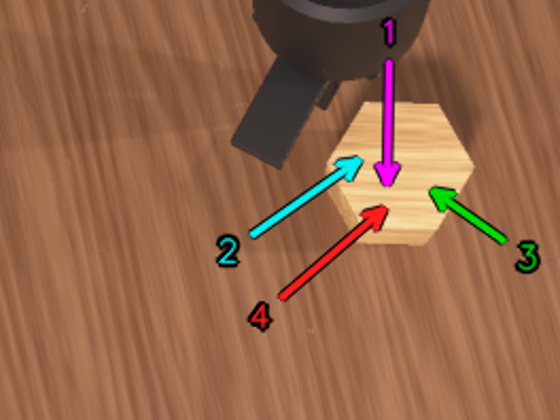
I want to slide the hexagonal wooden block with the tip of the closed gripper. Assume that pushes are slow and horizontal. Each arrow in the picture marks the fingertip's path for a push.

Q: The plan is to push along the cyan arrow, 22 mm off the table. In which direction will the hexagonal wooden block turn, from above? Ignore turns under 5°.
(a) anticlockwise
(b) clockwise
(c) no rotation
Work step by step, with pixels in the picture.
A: The push goes from [252, 234] to [357, 161].
In the picture, it goes mostly right.
The center of mass is at [395, 176].
The push's line passes above the center of mass.
Pushing right, above the center of mass, turns it clockwise.
Answer: b
